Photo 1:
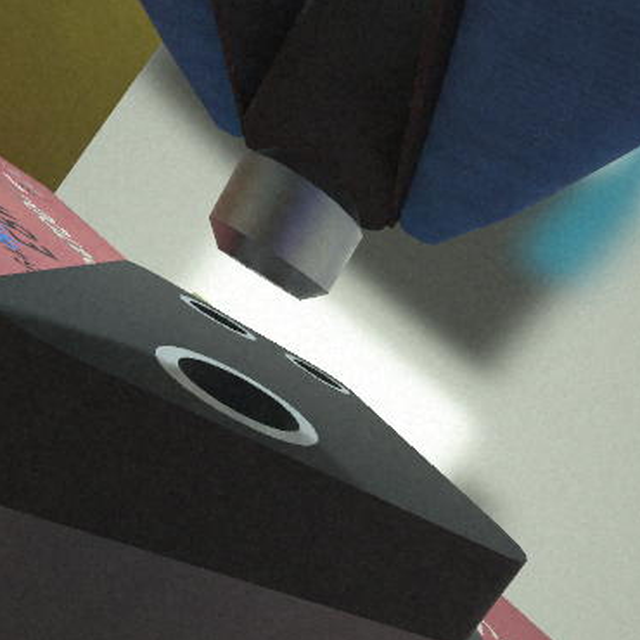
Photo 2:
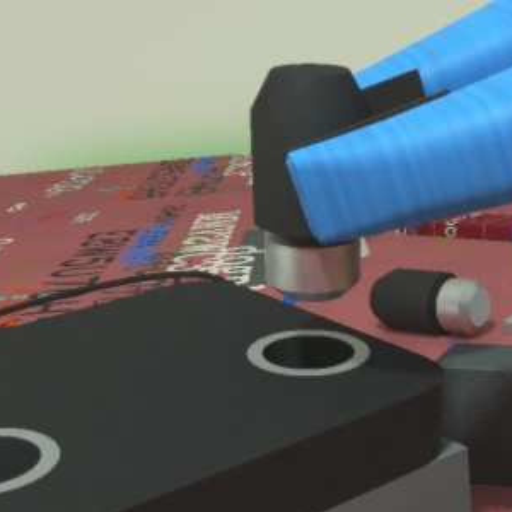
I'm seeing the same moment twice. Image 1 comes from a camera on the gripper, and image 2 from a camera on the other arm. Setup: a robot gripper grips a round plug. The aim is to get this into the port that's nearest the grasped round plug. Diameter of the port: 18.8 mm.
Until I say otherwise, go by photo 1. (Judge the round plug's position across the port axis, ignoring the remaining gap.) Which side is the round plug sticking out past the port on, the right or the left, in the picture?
left

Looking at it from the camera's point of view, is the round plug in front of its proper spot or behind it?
behind

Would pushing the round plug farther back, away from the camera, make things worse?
Yes
